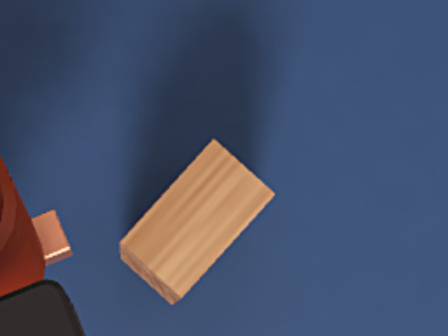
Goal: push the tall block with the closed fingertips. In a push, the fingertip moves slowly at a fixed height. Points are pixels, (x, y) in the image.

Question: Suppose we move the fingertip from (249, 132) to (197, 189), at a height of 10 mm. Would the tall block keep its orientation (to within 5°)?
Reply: No.
